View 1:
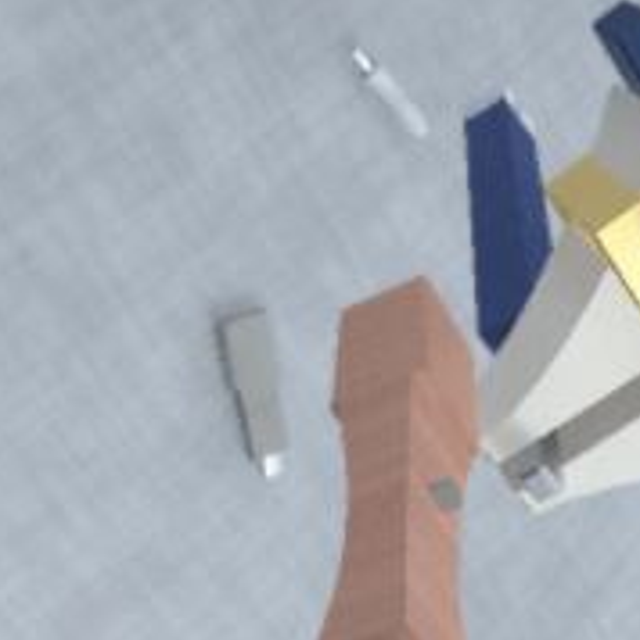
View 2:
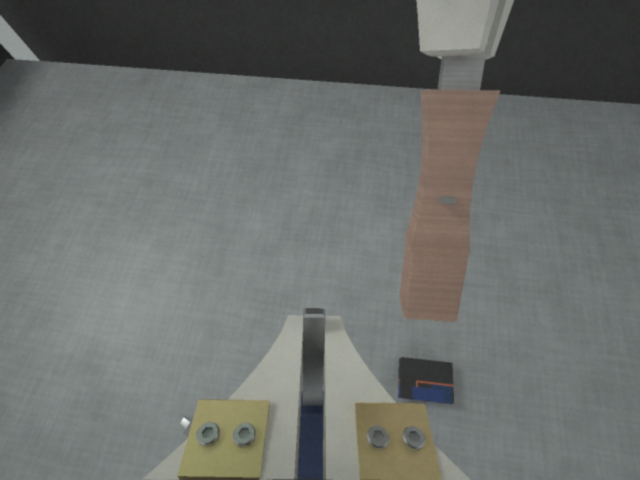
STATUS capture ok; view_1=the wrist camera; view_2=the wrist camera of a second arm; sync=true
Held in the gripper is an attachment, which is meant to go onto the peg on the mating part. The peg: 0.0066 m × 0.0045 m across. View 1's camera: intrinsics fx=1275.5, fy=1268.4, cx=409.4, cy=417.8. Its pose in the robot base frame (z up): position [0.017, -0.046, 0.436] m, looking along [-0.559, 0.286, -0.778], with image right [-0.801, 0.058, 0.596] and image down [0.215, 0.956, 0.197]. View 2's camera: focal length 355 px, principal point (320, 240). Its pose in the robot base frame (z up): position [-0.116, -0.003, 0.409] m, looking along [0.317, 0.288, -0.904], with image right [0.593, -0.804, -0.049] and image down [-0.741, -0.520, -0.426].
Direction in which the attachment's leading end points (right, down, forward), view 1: [0.01, -0.62, 0.79]
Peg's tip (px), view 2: (314, 311)
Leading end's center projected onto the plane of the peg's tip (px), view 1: (408, 329)

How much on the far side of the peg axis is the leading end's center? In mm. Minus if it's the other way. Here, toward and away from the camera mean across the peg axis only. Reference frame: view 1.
-28.9

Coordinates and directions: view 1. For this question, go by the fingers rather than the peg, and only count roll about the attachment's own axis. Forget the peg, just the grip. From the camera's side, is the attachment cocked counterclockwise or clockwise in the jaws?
counterclockwise
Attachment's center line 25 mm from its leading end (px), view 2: (437, 230)

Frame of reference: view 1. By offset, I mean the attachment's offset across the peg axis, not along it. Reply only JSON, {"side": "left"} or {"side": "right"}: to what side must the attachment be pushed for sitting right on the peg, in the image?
{"side": "right"}
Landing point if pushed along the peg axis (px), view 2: (425, 311)
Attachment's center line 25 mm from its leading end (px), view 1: (405, 454)
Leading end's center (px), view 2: (426, 308)
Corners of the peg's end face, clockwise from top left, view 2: (305, 308), (322, 308), (322, 313), (305, 313)
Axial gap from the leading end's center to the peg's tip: 0.9 mm

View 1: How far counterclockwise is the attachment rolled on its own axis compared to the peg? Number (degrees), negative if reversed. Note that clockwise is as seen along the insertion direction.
-7
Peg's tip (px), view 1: (540, 487)
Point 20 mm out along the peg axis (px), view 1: (552, 584)

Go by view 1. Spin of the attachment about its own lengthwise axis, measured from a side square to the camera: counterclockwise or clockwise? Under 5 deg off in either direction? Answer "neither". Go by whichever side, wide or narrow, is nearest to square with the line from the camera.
Counterclockwise
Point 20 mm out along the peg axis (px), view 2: (315, 249)
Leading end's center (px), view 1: (408, 333)
